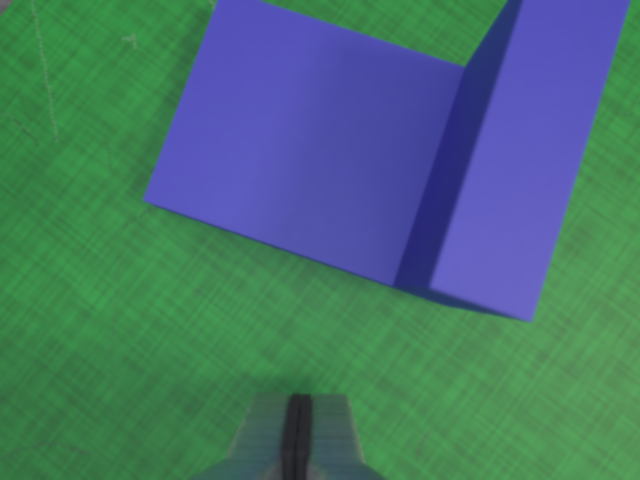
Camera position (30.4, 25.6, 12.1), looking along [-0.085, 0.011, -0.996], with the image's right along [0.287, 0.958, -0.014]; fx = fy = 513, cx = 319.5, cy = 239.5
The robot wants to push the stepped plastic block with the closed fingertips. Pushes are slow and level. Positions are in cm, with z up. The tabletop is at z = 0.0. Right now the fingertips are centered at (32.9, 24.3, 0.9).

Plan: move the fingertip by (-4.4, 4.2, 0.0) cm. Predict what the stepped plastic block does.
It slides, and turns counterclockwise by about 25° (seen from above).
